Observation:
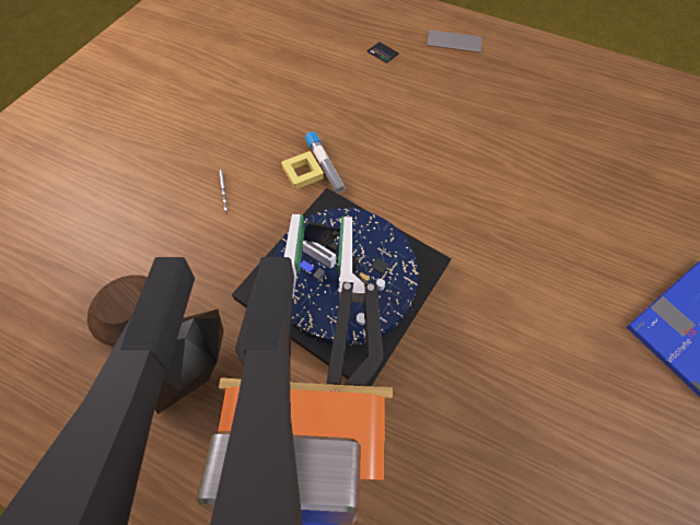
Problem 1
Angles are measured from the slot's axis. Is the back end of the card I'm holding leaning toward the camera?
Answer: Yes.
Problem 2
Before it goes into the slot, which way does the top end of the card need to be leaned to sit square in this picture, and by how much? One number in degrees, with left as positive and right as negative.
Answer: 13°
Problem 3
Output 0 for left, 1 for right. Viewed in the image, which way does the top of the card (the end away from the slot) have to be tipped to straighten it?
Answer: 0
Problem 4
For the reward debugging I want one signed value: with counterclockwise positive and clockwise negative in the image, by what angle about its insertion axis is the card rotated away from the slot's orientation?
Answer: 31°
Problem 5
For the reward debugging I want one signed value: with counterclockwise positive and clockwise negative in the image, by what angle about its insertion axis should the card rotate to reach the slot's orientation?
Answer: -31°
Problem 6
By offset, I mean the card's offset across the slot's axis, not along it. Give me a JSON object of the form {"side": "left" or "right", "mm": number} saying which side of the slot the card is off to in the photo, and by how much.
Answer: {"side": "left", "mm": 1.5}
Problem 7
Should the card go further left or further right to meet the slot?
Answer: right
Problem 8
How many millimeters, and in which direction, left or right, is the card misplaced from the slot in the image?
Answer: 1.5 mm, left
